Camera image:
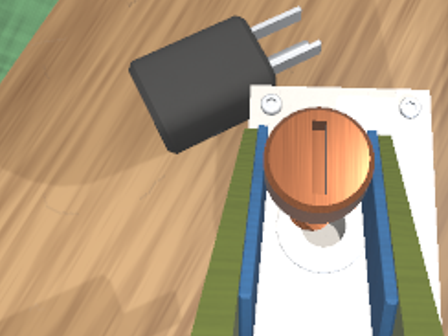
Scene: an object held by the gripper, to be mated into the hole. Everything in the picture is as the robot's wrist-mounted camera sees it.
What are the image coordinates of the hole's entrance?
[323, 225]

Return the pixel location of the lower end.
[310, 209]

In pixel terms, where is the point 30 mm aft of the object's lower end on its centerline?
[317, 169]

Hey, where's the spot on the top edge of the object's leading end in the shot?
[310, 188]

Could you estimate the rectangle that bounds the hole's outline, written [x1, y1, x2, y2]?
[301, 203, 345, 247]

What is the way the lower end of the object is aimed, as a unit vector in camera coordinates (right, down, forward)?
[-0.05, 0.33, 0.94]

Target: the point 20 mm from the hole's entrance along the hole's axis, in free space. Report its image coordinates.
[328, 204]

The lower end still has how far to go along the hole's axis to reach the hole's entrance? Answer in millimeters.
Unclear when looking along the axis: about 8 to 26 mm. A side view would settle it.

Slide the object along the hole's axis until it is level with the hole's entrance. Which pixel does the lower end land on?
[308, 224]

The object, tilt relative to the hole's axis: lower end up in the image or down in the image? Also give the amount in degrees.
0 deg

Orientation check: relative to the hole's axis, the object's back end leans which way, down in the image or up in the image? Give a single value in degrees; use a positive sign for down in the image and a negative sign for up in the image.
0

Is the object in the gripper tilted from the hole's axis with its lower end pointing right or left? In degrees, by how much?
0 deg

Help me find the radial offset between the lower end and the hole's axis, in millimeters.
3.6 mm
